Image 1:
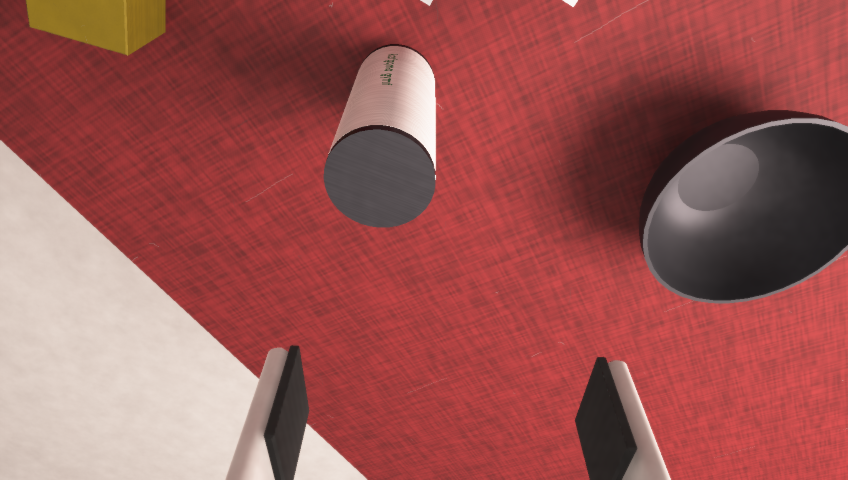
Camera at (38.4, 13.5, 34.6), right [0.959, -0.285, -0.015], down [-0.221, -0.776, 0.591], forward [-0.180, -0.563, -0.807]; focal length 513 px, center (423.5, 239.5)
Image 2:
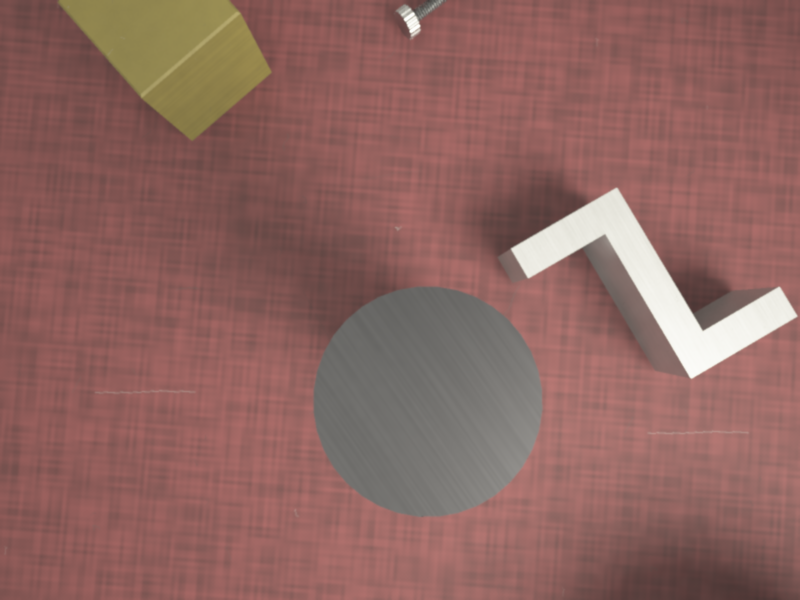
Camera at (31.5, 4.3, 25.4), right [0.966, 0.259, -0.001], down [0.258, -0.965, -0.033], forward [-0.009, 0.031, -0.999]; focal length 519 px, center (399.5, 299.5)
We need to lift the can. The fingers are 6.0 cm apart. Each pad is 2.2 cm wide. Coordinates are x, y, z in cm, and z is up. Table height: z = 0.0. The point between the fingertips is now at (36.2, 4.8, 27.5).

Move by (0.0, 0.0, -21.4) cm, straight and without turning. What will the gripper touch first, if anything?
The can
